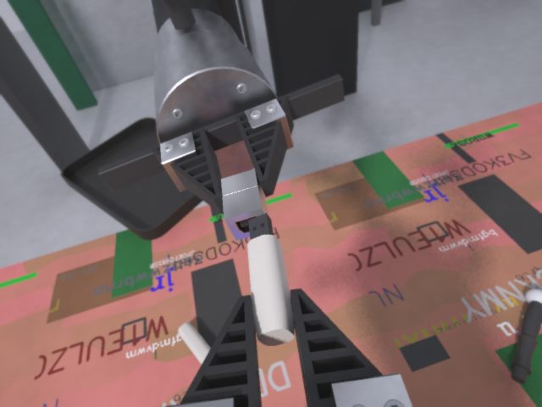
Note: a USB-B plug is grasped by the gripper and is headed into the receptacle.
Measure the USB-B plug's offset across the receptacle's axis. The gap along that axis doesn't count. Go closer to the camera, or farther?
Farther.

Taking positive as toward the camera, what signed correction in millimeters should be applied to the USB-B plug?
-1.8 mm

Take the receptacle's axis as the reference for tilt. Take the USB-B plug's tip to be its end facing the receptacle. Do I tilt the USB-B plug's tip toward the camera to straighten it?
Yes.

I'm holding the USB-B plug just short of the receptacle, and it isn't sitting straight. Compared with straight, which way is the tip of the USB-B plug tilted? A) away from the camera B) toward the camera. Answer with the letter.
A

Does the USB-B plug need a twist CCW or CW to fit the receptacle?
It needs an 11° twist CW.

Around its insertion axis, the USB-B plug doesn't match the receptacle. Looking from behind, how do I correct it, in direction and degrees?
Clockwise by 11°

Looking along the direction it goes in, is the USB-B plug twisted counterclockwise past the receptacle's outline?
Yes.

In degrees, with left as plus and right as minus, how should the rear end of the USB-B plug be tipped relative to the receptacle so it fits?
-2°

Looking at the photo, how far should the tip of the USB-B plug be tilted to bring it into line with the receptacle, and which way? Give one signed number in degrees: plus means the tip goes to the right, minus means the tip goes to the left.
-2°

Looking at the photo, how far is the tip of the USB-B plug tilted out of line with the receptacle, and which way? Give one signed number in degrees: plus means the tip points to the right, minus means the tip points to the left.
2°

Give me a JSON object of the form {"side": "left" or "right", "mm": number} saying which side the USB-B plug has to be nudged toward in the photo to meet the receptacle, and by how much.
{"side": "left", "mm": 5.4}

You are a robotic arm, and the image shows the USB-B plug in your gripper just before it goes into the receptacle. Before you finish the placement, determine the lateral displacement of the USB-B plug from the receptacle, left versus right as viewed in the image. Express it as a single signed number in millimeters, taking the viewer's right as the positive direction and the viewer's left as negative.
+5.4 mm
